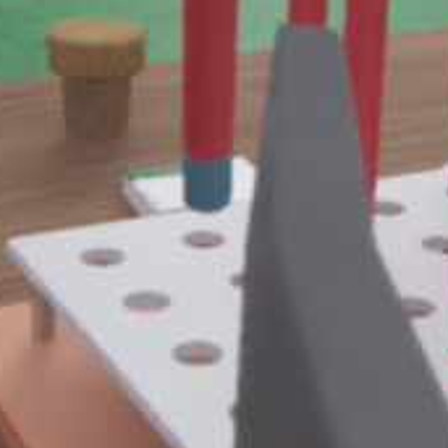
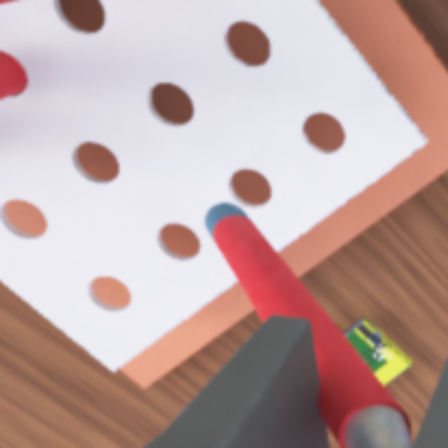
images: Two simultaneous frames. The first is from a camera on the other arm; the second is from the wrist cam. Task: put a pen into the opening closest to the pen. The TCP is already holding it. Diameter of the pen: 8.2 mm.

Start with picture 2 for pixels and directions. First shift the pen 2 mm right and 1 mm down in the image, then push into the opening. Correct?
No. That move goes the wrong way. Tilt the pen's tail end 21.8° left, pivoting on its leading end. Shift the pen 2 mm left and 1 mm down in the image. Then slide it straight in.
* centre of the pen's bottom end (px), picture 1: (207, 200)
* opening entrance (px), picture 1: (197, 353)
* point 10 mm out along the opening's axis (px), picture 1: (198, 300)
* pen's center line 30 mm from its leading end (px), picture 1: (209, 55)
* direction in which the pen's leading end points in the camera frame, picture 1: [-0.07, 0.74, 0.67]
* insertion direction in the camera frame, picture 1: [-0.05, 0.94, 0.35]
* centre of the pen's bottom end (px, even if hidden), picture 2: (226, 221)
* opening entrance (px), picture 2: (250, 188)
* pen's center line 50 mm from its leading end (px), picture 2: (277, 294)
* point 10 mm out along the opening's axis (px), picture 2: (240, 201)
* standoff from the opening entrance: 29 mm
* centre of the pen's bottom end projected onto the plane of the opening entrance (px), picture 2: (256, 183)
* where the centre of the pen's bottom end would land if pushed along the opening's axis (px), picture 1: (203, 358)
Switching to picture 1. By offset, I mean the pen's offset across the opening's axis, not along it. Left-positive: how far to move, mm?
1 mm
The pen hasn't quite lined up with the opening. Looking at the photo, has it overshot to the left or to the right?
It has overshot to the right.
